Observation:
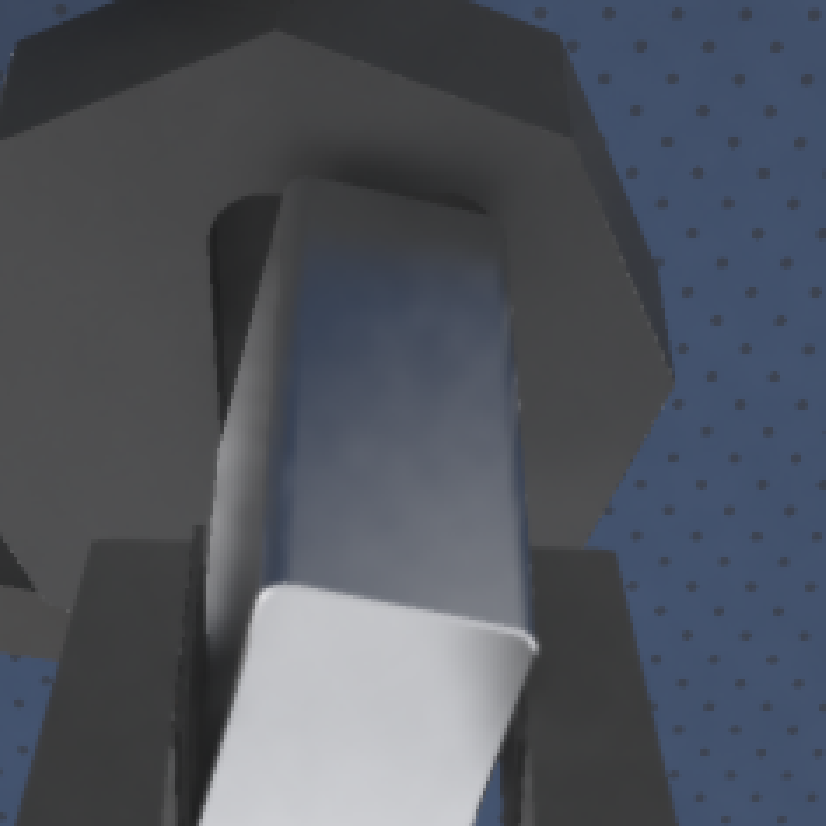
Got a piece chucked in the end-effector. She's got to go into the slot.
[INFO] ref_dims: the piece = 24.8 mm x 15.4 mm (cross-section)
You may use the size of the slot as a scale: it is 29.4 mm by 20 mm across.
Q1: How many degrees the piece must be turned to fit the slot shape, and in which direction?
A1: 15° counterclockwise
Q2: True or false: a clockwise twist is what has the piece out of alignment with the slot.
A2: True
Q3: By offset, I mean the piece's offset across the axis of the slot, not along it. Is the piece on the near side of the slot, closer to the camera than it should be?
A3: Yes
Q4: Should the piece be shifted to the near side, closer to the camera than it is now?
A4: No
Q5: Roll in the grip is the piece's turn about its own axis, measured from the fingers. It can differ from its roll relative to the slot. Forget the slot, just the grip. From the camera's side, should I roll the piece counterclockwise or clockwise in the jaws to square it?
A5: counterclockwise
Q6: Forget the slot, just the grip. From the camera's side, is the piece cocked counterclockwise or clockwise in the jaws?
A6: clockwise
